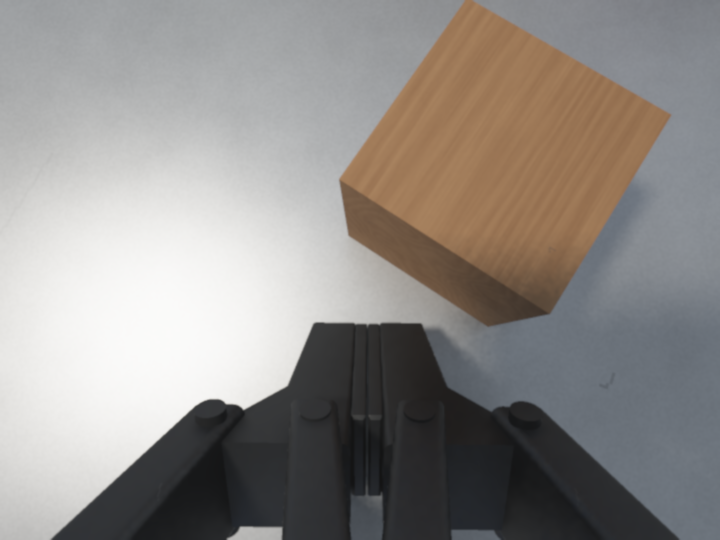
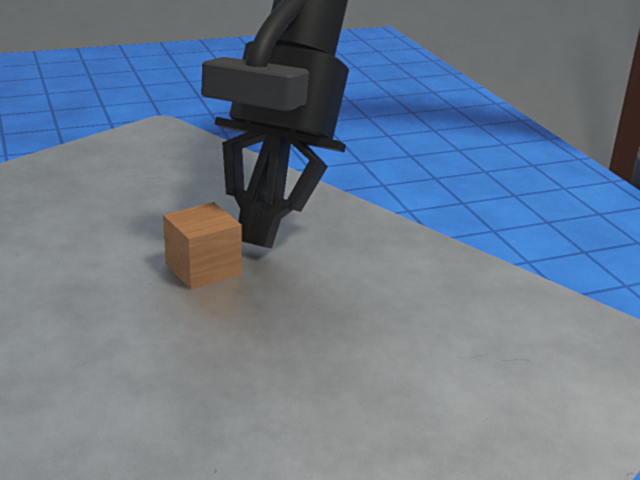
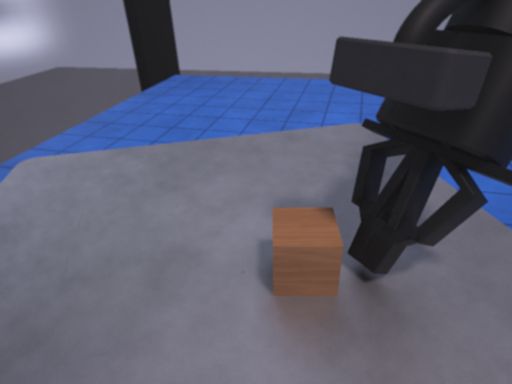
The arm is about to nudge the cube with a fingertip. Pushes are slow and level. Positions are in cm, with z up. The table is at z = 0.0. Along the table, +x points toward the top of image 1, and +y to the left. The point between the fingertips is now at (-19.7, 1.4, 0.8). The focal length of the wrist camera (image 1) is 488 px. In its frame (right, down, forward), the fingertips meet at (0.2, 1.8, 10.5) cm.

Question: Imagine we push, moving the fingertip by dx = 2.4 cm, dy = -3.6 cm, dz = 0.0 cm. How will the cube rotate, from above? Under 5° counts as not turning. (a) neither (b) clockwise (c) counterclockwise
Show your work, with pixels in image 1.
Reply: The push goes from (367, 355) to (527, 247).
In image 1, it goes mostly right.
The center of mass is at (479, 186). Projected to the push's height, it's at (467, 203).
The push's line passes below the center of mass.
Pushing right, below the center of mass, turns it counterclockwise.
Answer: c
